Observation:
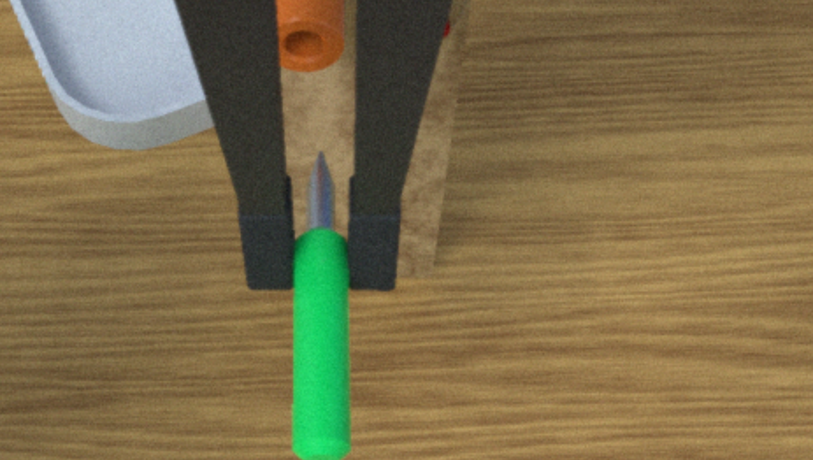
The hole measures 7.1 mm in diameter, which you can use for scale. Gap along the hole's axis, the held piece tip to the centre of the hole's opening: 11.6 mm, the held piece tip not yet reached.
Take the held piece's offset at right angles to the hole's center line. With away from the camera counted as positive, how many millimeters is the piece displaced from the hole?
15 mm

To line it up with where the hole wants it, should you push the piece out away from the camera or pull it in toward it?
Pull in

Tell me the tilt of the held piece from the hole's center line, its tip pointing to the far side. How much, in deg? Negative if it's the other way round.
2

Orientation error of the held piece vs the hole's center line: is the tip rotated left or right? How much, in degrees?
left, 1°

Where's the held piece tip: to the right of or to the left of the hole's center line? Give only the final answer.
right
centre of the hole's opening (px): (304, 47)
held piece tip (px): (320, 151)
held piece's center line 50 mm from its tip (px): (321, 395)
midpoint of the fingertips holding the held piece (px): (321, 270)
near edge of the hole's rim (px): (304, 33)
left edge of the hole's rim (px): (284, 46)
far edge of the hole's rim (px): (304, 60)
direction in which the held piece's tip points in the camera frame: [-0.01, -0.91, 0.41]
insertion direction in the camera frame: [0.01, -0.93, 0.38]
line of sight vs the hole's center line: 50°
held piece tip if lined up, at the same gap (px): (302, 101)
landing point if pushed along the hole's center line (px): (321, 100)
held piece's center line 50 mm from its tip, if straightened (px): (316, 400)
